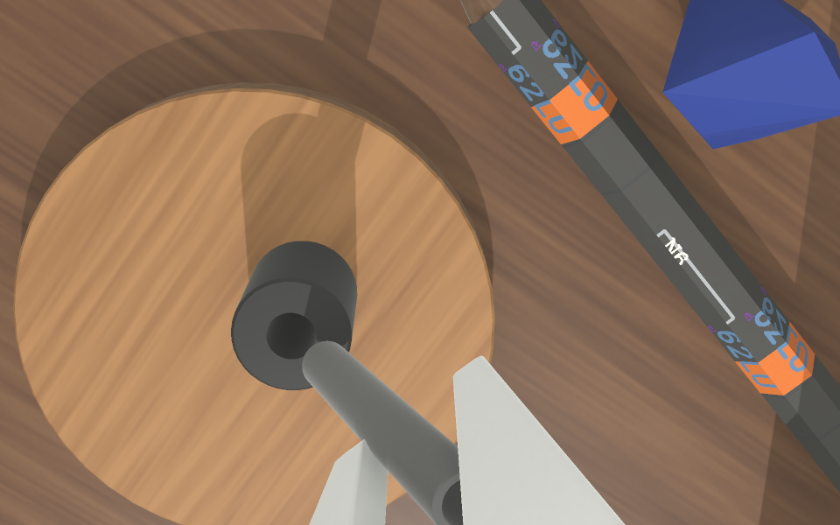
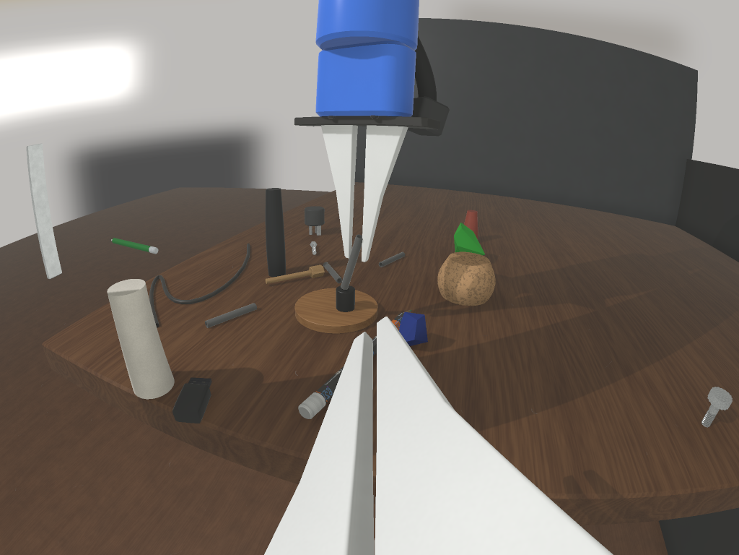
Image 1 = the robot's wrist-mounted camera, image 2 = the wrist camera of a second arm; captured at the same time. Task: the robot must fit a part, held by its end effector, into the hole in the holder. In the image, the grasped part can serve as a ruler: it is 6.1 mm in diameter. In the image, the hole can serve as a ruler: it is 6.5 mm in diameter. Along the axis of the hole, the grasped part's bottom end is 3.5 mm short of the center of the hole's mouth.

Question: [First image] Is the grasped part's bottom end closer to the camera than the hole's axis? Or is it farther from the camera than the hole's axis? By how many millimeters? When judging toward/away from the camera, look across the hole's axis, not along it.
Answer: 1.3 mm farther
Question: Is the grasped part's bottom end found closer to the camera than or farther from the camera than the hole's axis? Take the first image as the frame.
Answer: Farther
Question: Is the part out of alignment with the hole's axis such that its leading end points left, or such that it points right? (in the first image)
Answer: Left
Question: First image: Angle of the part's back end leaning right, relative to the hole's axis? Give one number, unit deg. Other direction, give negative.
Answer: 16
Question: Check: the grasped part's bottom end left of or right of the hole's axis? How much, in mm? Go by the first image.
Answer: 5.1 mm right
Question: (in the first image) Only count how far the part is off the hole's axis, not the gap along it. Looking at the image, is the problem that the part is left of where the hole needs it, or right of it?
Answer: It's right of it.
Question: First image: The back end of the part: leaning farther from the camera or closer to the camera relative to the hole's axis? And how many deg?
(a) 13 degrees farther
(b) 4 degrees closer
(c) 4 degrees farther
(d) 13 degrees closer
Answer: d
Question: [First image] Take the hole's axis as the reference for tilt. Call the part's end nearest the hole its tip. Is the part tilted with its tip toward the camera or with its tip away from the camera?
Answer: It's tilted 13° with its tip away from the camera.
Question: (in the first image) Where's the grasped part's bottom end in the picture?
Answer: (325, 364)
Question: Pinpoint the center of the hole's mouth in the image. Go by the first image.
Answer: (291, 336)
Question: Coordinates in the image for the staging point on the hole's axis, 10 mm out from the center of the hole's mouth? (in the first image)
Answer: (282, 366)
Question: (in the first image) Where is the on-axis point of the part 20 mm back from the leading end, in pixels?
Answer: (369, 408)
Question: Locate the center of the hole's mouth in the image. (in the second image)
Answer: (345, 288)
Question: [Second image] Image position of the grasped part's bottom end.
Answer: (344, 287)
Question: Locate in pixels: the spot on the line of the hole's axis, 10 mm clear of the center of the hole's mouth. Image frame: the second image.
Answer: (345, 277)
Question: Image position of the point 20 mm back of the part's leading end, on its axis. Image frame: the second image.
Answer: (350, 267)
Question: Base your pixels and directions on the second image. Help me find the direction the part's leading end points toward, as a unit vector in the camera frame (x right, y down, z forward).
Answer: [-0.28, 0.77, 0.57]
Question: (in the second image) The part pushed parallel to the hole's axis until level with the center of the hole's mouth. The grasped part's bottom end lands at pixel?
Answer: (344, 291)
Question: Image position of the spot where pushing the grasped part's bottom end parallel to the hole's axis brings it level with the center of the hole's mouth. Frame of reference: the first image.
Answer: (327, 353)
